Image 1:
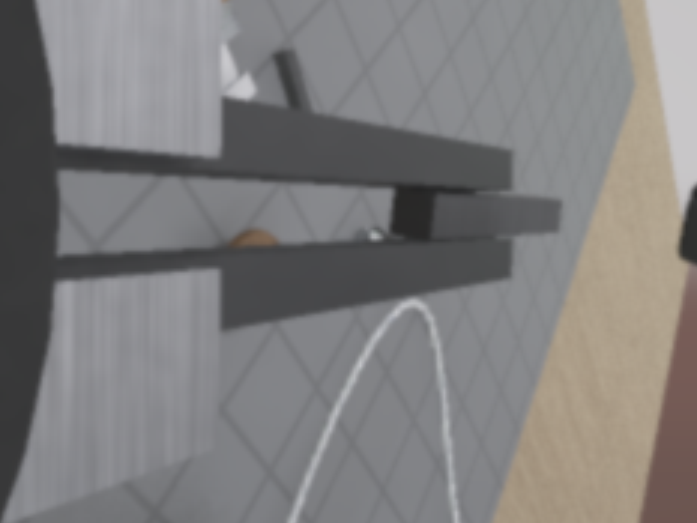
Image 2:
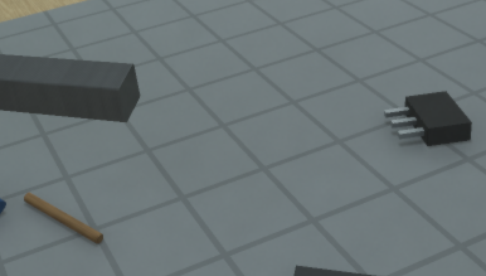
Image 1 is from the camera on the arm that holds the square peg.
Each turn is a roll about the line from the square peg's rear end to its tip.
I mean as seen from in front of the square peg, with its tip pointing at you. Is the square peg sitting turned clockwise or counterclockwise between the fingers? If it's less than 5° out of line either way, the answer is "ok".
Counterclockwise
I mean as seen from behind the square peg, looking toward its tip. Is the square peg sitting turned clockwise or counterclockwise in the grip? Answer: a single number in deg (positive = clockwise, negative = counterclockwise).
7
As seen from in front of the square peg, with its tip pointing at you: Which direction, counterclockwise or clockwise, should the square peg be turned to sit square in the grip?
Clockwise
